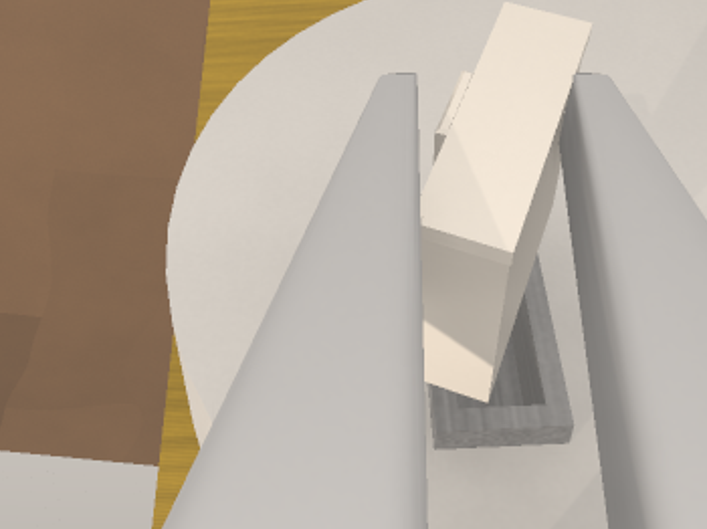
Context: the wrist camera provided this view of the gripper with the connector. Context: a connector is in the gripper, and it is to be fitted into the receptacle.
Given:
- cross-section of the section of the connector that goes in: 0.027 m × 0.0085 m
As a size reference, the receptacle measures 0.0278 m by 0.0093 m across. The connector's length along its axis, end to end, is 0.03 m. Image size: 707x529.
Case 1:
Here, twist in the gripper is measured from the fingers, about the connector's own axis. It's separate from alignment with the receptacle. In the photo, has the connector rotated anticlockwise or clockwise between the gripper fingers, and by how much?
It has rotated 20° clockwise between the fingers.
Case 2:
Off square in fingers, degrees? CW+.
+20°
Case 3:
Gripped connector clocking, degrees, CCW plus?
-20°
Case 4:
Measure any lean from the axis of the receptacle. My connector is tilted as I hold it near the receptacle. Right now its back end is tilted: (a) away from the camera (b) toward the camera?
b
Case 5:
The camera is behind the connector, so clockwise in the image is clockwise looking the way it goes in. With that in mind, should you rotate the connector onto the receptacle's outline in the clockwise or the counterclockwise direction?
Rotate it in the counterclockwise direction.
